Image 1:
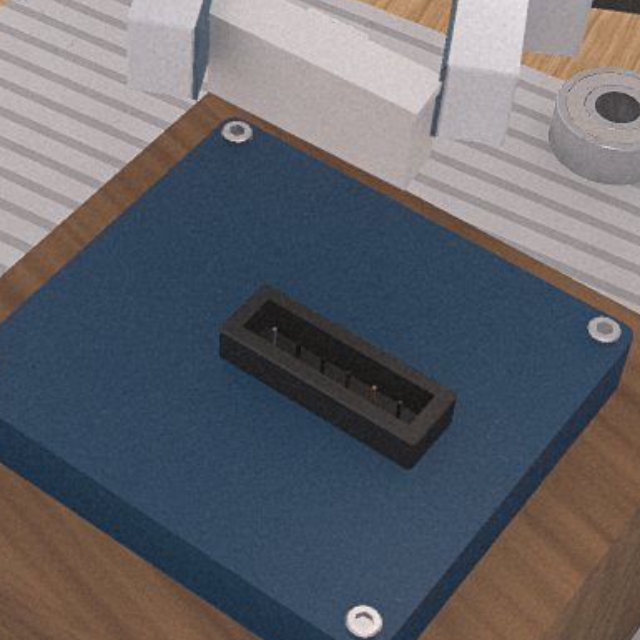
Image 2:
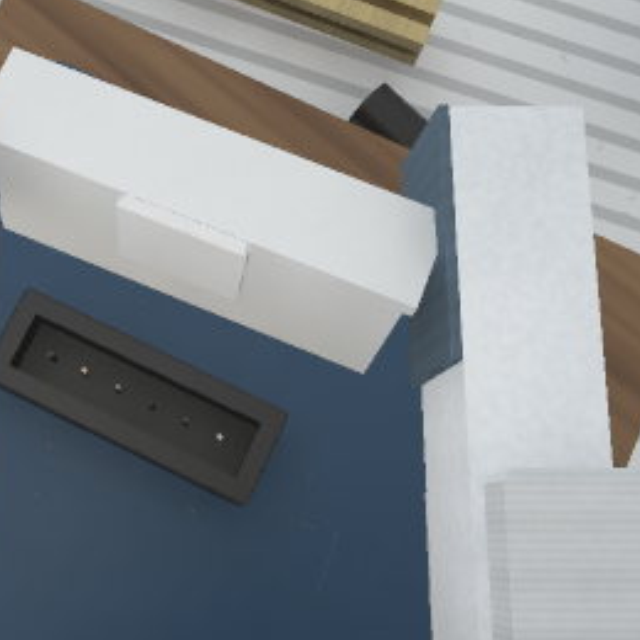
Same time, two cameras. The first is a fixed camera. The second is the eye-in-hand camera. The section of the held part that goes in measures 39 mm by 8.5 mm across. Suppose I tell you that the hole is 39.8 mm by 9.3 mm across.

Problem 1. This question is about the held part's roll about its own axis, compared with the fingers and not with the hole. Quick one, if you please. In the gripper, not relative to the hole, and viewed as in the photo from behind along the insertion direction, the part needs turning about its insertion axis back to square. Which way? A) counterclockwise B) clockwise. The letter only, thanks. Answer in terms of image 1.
A
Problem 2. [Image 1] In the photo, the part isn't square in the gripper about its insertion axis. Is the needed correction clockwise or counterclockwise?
Counterclockwise
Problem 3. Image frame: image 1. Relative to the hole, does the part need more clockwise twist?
Yes.
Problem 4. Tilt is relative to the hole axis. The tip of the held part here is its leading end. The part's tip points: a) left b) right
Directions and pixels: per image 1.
b
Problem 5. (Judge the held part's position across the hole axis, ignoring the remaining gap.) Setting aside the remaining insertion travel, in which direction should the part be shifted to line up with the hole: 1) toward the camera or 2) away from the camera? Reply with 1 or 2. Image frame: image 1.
2
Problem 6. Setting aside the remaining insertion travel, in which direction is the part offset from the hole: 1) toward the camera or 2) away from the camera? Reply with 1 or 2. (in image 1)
1
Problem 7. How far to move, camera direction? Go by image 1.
4 mm away from the camera.
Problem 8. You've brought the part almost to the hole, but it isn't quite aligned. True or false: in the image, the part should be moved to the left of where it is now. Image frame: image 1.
False
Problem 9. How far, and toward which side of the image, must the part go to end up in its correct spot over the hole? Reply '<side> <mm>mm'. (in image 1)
right 9mm
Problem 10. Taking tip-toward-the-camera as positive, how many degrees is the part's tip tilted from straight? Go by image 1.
-8 degrees
